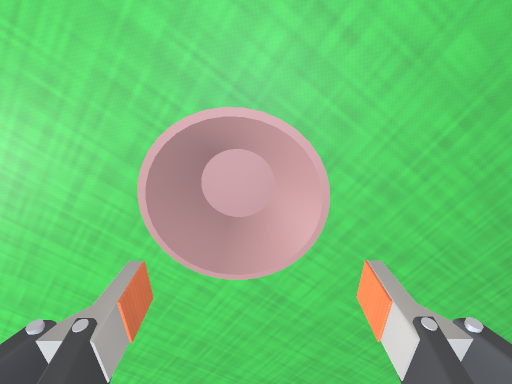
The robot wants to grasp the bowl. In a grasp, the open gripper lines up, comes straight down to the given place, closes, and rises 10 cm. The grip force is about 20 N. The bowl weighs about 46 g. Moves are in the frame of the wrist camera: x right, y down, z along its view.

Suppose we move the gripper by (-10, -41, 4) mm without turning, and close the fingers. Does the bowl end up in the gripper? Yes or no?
Yes

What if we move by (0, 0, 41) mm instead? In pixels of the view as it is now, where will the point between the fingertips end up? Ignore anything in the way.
(255, 257)

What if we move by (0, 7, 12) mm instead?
(255, 284)

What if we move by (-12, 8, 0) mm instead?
(230, 295)

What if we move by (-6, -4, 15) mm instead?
(244, 261)

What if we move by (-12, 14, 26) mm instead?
(235, 288)

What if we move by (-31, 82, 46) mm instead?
(209, 375)
